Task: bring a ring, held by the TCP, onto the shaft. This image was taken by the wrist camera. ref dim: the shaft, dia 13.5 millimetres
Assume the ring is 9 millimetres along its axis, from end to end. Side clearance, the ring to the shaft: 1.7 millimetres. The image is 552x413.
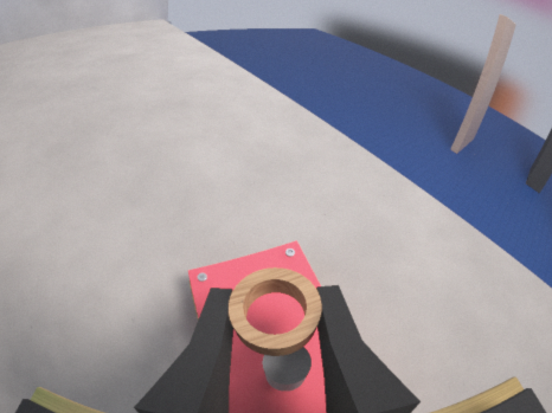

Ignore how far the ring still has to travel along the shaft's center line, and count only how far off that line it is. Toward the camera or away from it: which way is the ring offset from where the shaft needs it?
Away

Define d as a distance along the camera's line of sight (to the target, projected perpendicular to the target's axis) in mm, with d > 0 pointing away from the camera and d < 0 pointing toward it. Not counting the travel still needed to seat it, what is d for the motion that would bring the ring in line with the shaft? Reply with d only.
-13.8

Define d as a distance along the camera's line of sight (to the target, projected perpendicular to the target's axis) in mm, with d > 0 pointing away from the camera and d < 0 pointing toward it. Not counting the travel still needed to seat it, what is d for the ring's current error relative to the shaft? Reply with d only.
13.8

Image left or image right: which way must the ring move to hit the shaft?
Image right

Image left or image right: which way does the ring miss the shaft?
Image left
